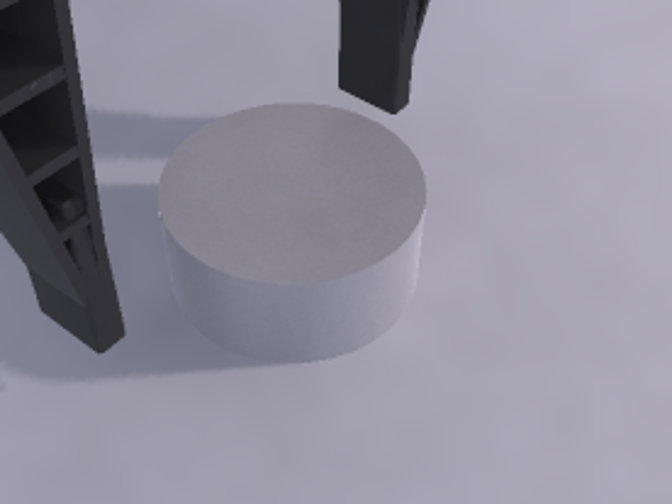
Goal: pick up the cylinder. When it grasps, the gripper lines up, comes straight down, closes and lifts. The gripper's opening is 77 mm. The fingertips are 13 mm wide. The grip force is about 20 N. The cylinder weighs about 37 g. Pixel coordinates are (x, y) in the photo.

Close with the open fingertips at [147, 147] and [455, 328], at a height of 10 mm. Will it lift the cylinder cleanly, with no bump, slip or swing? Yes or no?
Yes
